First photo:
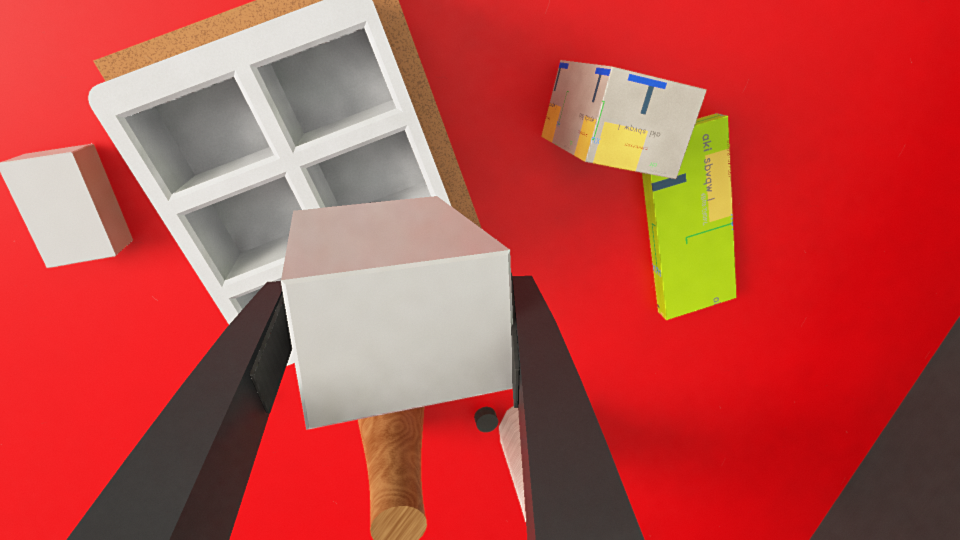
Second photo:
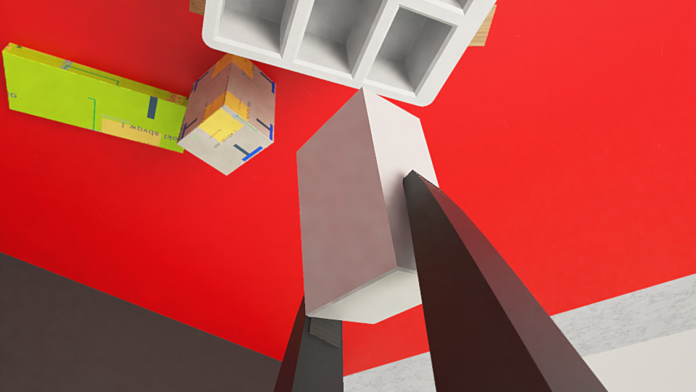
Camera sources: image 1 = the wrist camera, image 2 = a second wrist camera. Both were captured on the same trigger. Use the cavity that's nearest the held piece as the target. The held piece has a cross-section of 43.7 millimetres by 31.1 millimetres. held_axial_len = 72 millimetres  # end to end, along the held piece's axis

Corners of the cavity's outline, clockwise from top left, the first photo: (305, 168), (405, 130), (433, 200), (339, 237)
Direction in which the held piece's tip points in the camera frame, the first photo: [-0.28, -0.27, 0.92]
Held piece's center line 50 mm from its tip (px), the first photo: (394, 303)
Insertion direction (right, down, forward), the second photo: [-0.10, -0.75, 0.66]
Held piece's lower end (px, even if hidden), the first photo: (372, 251)
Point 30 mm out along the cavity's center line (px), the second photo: (342, 61)
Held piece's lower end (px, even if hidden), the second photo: (356, 134)
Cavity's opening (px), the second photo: (337, 32)
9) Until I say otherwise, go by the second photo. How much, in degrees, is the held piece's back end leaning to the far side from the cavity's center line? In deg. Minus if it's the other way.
8.1
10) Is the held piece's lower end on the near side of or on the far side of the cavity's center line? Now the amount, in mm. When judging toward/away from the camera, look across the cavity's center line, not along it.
Far side, 0.3 mm
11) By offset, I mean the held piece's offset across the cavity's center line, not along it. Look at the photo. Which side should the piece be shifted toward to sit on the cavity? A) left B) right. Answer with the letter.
A
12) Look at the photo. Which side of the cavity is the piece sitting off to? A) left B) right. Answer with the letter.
B
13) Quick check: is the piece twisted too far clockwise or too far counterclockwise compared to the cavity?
clockwise
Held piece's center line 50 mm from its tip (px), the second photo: (373, 241)
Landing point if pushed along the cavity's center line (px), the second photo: (339, 32)
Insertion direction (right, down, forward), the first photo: [-0.19, -0.38, 0.91]
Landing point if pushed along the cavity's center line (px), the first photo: (370, 183)
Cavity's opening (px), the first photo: (371, 185)
